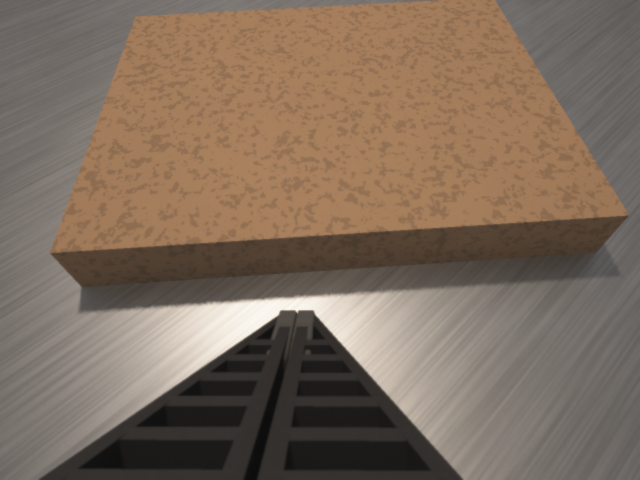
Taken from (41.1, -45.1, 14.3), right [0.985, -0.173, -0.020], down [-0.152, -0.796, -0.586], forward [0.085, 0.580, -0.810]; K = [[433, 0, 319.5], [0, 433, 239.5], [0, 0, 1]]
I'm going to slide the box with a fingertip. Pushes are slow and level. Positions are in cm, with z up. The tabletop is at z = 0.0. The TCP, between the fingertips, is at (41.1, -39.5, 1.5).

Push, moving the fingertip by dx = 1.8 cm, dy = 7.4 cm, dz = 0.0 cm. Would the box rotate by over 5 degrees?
No

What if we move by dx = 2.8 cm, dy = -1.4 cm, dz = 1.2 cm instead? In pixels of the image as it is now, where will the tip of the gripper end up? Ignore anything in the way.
(402, 345)

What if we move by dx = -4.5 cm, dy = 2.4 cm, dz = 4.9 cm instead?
(91, 196)

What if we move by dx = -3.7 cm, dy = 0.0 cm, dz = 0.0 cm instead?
(176, 356)

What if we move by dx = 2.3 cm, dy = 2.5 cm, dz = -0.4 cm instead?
(352, 265)
